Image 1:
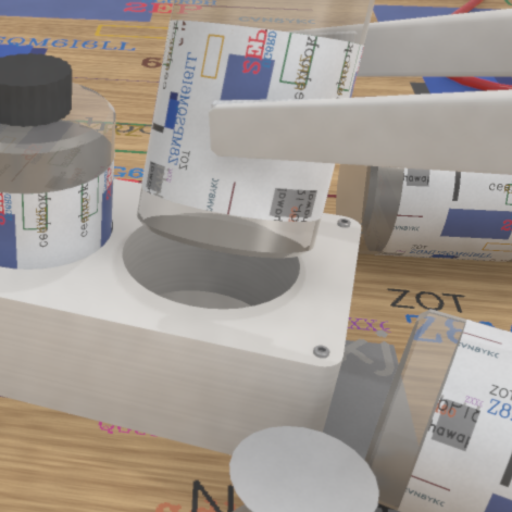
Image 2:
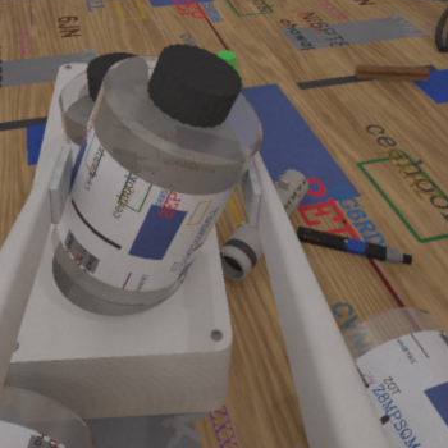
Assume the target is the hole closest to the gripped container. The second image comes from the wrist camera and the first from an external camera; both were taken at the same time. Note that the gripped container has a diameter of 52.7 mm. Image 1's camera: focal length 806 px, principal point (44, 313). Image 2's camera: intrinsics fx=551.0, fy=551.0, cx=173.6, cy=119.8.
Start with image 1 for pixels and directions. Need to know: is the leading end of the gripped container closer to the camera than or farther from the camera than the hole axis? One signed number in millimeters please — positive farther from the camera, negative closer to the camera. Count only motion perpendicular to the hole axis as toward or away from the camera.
-0.6
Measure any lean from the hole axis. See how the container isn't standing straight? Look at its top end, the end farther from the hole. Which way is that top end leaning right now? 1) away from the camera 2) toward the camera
1
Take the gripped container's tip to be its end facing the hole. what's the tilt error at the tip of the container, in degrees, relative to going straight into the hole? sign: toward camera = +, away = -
+20°
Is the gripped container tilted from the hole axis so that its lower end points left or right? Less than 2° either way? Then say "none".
Left
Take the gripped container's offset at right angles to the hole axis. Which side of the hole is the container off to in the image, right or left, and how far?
Right, 2.9 mm
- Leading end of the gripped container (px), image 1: (222, 234)
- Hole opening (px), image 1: (209, 256)
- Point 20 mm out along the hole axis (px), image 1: (217, 199)
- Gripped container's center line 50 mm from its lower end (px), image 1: (258, 61)
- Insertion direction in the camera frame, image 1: [0.02, 0.80, 0.60]
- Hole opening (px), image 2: (121, 256)
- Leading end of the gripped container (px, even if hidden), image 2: (119, 247)
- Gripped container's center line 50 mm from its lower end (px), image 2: (163, 151)
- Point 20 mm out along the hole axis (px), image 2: (118, 220)
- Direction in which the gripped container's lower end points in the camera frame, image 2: [-0.35, 0.76, 0.55]
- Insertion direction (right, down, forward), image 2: [0.00, 0.81, 0.58]
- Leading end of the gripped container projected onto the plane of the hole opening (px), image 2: (120, 262)
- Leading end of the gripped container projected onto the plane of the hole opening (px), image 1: (219, 258)
